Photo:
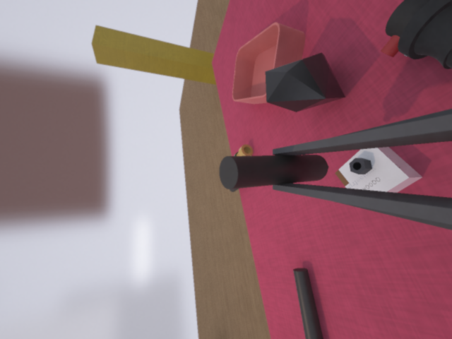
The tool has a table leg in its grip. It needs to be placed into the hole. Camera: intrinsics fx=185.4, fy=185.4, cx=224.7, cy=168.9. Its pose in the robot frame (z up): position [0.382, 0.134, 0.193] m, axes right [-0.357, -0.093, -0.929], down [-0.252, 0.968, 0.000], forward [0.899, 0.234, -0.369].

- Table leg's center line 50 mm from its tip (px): (286, 169)
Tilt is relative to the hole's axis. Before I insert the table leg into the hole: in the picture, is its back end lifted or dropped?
Dropped
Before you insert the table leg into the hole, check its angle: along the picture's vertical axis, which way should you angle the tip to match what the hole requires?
Down
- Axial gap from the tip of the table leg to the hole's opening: 30.7 mm
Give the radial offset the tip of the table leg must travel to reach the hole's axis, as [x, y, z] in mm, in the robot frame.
[-5.4, -2.4, 0.0]
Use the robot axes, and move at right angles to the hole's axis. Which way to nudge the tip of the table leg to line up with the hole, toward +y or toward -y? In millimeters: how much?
-y, 2.4 mm
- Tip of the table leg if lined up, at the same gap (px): (331, 165)
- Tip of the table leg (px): (325, 167)
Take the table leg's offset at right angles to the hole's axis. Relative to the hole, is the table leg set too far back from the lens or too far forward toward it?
Too far back from the lens, 5.8 mm.
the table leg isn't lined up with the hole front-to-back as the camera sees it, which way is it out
back, away from the camera
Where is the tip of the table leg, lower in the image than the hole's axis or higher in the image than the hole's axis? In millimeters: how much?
Lower, 1.1 mm
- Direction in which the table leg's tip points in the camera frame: [0.84, -0.04, 0.55]
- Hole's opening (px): (356, 166)
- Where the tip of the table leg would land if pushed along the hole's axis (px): (350, 167)
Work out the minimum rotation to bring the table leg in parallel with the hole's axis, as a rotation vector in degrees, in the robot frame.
[-1, 12, 0]
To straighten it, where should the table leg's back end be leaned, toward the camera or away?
It should be leaned away from the camera.
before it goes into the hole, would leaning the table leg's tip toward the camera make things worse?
no
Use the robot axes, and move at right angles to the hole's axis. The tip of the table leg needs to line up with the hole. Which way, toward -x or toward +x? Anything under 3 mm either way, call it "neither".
-x
